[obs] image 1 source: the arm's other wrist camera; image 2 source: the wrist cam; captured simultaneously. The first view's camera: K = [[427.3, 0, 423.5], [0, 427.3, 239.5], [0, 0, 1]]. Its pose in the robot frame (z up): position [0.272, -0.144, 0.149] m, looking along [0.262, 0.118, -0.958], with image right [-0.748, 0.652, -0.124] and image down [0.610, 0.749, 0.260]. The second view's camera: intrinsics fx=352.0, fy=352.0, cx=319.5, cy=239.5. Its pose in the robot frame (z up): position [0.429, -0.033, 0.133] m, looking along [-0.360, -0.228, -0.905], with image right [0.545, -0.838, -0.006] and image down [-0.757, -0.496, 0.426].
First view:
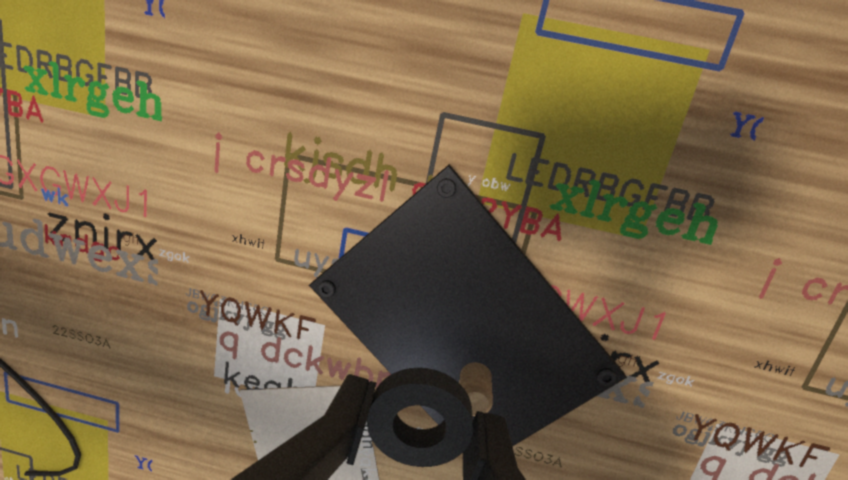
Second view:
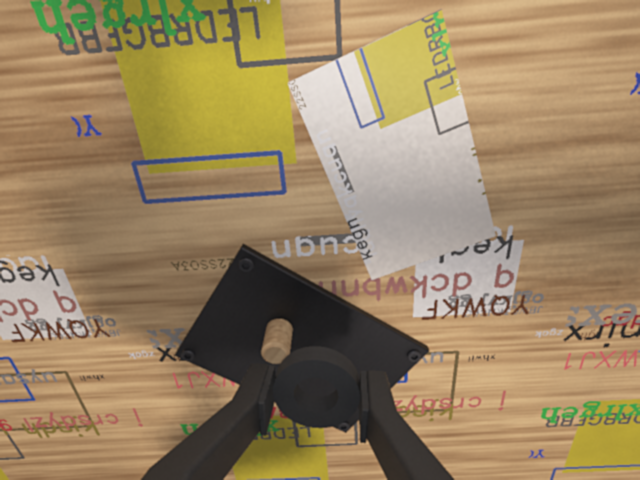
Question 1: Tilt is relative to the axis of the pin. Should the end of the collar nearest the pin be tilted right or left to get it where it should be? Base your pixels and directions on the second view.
left
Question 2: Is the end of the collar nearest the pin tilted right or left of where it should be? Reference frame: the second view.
right
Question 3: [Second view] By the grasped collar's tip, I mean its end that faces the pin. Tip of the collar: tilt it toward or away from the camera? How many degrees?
Toward, 4°
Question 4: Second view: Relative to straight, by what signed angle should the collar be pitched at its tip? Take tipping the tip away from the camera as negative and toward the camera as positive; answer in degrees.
+4°
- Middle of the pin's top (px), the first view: (475, 403)
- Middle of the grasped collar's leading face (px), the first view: (421, 408)
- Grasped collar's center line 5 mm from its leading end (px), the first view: (420, 420)
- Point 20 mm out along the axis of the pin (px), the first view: (474, 446)
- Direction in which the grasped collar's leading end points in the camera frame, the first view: [0.08, -0.35, 0.93]
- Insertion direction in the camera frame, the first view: [0.12, -0.26, 0.96]
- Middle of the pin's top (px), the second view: (275, 355)
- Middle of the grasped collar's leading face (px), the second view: (317, 380)
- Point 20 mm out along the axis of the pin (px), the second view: (268, 395)
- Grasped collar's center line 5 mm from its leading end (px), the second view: (316, 390)
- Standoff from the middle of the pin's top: 12.2 mm
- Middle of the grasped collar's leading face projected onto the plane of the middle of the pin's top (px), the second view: (318, 356)
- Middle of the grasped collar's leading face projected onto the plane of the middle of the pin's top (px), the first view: (426, 385)
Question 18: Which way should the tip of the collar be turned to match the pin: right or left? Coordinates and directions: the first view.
Right
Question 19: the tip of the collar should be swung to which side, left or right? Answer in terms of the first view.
right
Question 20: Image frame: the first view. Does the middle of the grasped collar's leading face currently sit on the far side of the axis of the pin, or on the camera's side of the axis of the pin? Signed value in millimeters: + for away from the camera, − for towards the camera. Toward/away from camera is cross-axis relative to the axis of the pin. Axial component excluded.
-4.2
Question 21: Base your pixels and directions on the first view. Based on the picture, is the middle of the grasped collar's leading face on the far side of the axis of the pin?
No
